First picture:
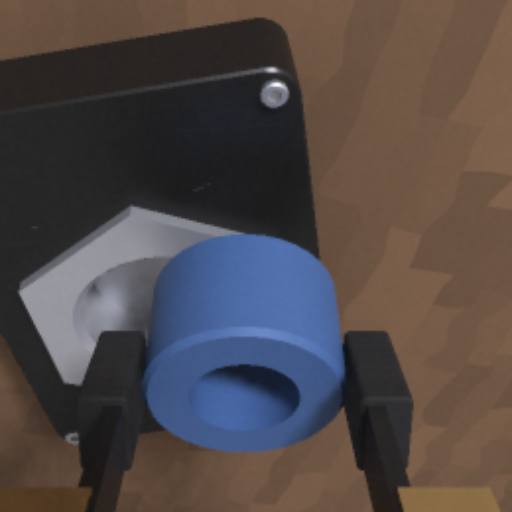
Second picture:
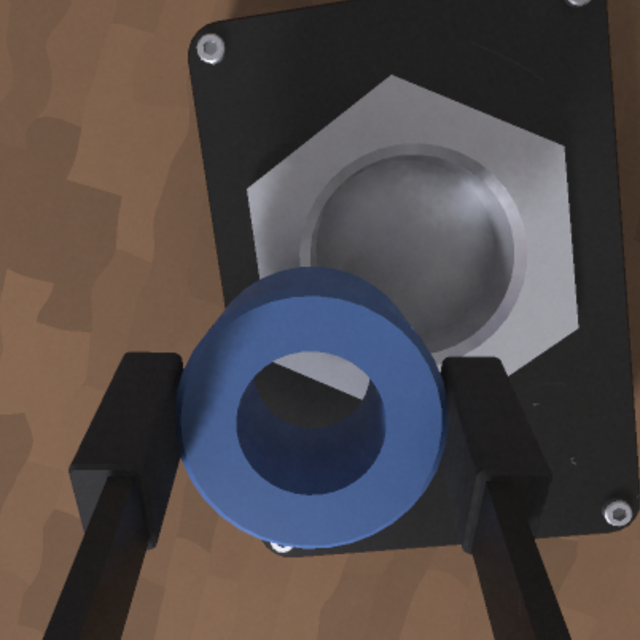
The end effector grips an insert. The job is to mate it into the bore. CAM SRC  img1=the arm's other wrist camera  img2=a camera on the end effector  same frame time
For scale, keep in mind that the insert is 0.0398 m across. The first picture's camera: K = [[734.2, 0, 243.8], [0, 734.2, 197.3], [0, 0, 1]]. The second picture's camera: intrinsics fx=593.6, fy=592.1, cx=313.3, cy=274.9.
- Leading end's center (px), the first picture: [244, 301]
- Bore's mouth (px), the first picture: [165, 321]
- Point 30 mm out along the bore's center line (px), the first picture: [163, 427]
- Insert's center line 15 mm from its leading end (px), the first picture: [244, 356]
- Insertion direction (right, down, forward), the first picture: [-0.07, -0.64, 0.76]
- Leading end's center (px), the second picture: [312, 372]
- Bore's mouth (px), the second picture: [411, 258]
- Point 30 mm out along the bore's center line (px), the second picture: [429, 278]
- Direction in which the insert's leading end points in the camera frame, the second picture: [0.00, -0.13, 0.99]
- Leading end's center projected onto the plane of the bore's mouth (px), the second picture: [316, 354]
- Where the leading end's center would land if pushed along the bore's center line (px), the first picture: [240, 259]

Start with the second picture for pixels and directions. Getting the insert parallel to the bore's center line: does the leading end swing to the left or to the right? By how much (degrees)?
Right, 4°

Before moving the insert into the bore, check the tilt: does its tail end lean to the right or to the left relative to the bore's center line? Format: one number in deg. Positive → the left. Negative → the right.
-4

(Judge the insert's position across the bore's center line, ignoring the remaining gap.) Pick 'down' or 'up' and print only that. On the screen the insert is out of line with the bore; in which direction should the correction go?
up

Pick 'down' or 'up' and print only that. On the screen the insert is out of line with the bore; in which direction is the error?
down

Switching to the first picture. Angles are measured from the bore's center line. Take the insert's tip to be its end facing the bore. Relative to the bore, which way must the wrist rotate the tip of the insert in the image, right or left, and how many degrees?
Left, 4 degrees

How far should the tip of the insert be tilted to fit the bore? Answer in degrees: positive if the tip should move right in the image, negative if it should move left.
-4°
